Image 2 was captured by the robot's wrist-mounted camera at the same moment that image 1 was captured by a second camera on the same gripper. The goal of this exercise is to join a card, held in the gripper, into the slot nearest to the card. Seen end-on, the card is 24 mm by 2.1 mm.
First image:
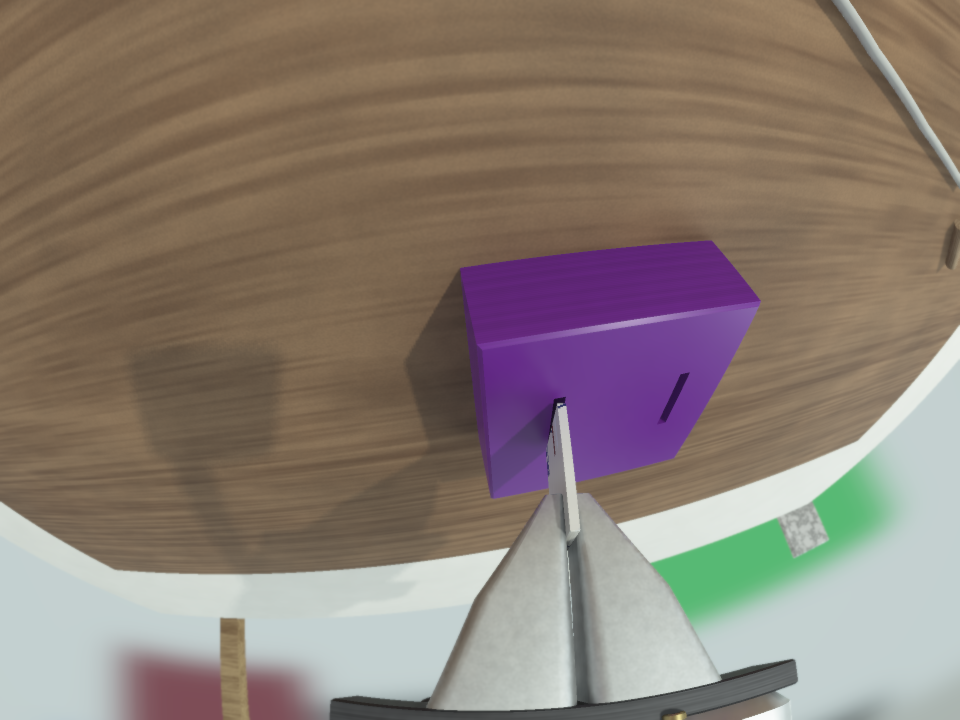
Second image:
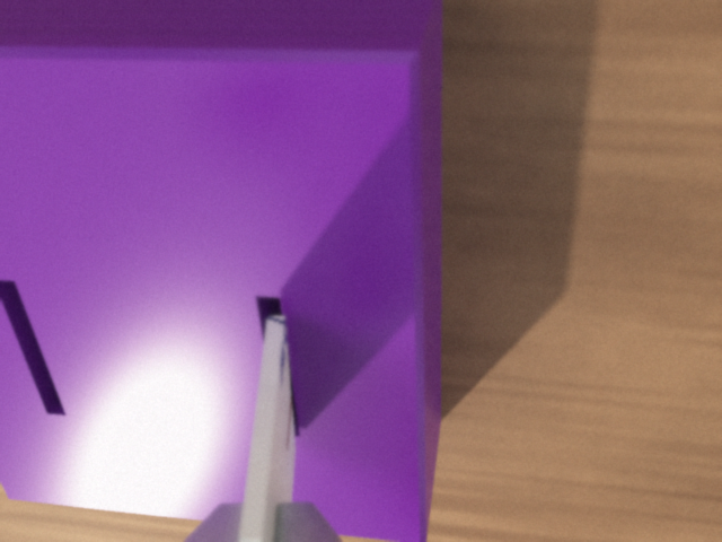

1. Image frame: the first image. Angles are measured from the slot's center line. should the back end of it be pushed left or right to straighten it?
right
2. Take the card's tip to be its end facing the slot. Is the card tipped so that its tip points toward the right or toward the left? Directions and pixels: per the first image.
Its tip points toward the right.
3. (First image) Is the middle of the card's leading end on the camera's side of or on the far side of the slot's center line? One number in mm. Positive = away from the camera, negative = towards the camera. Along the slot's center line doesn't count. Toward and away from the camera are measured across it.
-1
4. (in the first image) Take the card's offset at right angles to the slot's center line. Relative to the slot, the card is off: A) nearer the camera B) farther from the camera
A
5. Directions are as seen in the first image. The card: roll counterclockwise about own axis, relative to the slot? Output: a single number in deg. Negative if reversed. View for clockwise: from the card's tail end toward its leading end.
-3
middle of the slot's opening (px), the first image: (555, 424)
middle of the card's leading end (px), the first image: (555, 428)
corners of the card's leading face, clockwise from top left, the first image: (557, 402), (565, 402), (553, 450), (545, 450)
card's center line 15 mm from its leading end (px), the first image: (560, 480)
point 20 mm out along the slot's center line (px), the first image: (576, 492)
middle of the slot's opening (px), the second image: (279, 370)
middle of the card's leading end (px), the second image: (282, 386)
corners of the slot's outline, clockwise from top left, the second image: (255, 295), (279, 297), (300, 436), (278, 434)
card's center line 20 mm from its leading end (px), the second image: (270, 514)
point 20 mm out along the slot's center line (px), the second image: (236, 494)
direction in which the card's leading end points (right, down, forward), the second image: [-0.01, -0.60, 0.80]
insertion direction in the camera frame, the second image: [0.16, -0.60, 0.78]
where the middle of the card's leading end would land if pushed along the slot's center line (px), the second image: (285, 376)
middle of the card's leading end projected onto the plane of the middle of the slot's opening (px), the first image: (553, 423)
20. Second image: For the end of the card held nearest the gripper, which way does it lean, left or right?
right
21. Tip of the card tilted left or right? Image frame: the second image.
Left
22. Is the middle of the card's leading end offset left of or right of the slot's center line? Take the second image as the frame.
right
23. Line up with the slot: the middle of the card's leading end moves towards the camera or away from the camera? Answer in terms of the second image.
towards
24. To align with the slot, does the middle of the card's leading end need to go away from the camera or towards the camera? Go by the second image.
towards
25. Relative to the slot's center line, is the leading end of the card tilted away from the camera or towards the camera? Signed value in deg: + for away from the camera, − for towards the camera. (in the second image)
3
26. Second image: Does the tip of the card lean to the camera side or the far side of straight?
It leans to the far side, by 3°.
